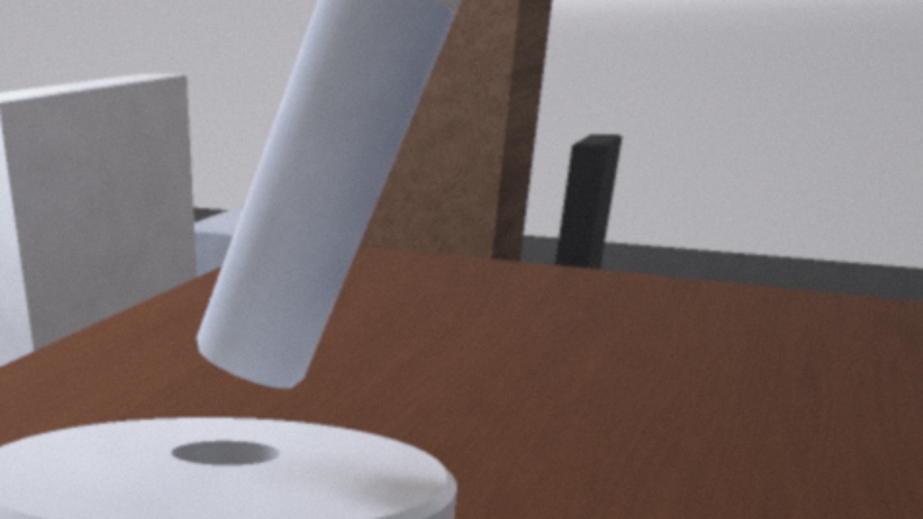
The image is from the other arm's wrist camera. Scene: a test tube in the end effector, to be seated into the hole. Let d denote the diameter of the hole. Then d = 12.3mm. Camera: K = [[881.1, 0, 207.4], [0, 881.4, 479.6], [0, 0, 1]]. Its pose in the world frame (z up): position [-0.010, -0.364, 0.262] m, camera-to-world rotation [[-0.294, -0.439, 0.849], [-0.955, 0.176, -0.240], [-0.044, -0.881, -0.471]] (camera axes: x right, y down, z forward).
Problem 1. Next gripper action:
Swing the test tube's rear end 20° left and 8° to the far side, pivoting on its leading end. Shift the test tube 2.2 mm left and 5.1 mm to the far side. Then guide it straight in.
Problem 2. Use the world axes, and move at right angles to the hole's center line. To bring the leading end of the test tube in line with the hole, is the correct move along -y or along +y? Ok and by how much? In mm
0.5 mm +y
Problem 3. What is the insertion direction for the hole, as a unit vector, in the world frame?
[-0.21, 0.11, -0.97]
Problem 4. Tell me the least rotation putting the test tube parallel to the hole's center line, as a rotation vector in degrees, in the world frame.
[-16, 13, 5]
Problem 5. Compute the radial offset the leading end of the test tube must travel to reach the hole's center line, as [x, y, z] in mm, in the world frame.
[5.5, 0.5, -1.1]
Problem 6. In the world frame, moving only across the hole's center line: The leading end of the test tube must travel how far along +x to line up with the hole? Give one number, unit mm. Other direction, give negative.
5.5
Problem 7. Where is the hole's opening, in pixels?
[225, 452]
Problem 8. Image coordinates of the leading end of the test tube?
[247, 365]
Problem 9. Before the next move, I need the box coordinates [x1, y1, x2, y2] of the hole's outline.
[170, 440, 280, 465]
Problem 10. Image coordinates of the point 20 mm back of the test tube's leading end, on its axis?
[322, 173]
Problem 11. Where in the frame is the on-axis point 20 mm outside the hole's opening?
[227, 268]
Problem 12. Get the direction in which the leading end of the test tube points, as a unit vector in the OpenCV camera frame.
[-0.34, 0.86, 0.38]
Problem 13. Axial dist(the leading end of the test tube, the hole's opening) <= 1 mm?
No
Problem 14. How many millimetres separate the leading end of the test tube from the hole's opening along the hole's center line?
10.4 mm
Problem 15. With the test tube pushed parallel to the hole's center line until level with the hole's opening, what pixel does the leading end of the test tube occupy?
[246, 463]
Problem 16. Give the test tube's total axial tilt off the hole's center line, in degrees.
21
